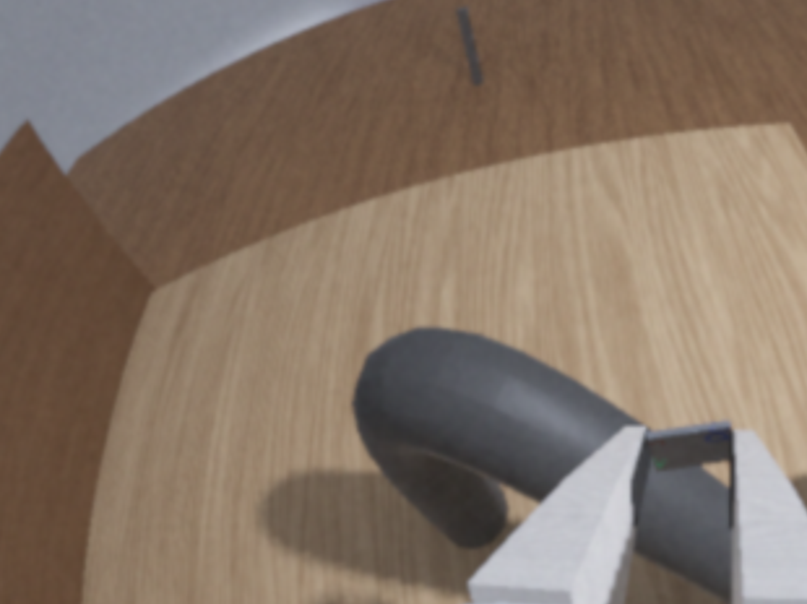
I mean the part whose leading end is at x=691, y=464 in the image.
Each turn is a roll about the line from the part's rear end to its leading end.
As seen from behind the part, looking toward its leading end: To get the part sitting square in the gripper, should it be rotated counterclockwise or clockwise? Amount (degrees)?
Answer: 11° clockwise
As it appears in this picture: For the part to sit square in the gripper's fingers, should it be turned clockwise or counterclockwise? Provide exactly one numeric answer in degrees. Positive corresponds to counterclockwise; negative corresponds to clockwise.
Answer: -11
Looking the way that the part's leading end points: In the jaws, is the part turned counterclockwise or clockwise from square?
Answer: counterclockwise
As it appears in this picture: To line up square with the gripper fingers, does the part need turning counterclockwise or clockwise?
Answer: clockwise
